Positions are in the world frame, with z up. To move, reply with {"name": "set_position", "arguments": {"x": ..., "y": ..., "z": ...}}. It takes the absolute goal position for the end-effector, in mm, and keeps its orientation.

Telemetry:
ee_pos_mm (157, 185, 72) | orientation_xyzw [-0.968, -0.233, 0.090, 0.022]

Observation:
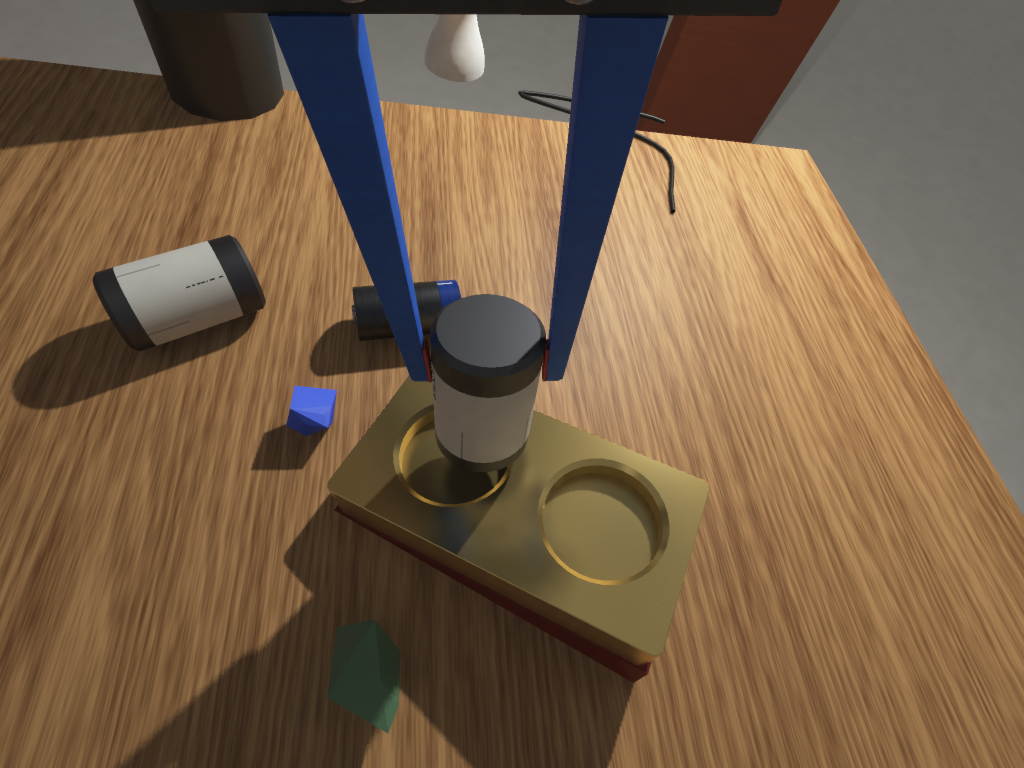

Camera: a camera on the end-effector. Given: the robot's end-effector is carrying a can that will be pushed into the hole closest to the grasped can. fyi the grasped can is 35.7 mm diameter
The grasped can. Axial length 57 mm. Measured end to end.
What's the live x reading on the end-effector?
157
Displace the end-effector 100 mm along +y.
{"name": "set_position", "arguments": {"x": 157, "y": 285, "z": 72}}
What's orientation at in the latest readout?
[-0.968, -0.233, 0.090, 0.022]
